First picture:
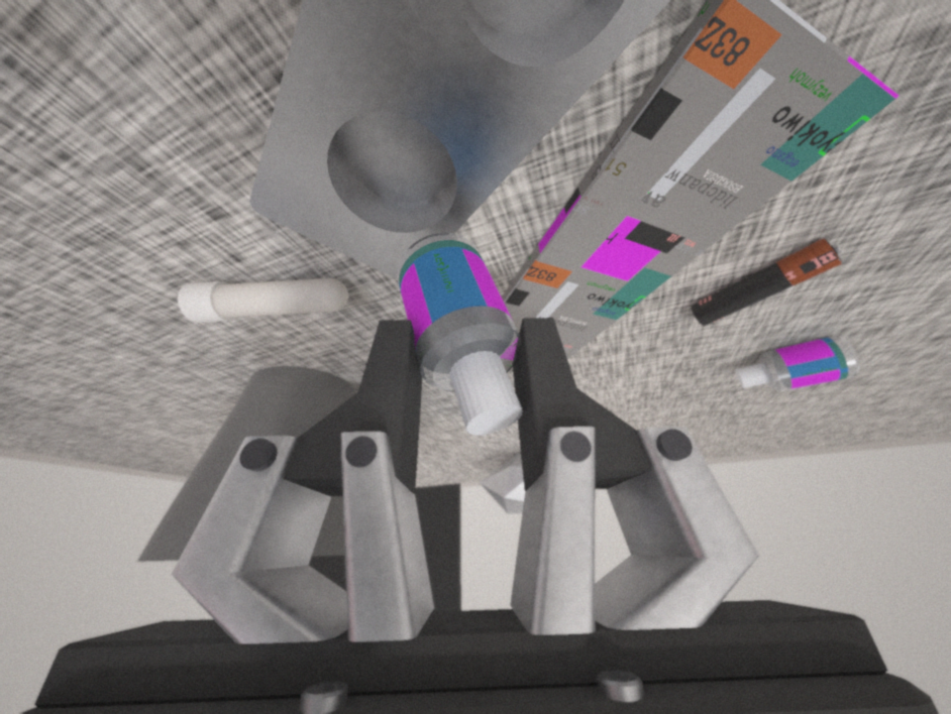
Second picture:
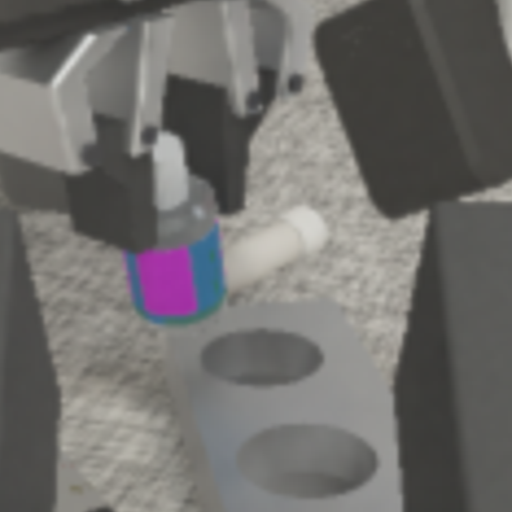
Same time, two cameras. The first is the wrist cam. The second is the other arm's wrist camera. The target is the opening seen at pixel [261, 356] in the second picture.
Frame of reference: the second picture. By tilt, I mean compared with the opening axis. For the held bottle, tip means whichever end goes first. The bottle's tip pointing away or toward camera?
away

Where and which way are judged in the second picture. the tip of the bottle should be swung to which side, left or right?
left

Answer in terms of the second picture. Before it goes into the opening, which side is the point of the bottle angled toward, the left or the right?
It's angled toward the right.

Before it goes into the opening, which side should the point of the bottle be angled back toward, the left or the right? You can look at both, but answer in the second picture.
It should be angled back toward the left.

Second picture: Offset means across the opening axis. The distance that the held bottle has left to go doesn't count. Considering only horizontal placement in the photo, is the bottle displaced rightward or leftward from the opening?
It's displaced leftward.

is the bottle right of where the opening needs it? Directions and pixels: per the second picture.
no

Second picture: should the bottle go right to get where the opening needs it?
yes

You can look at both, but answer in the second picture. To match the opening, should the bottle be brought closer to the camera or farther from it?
Closer
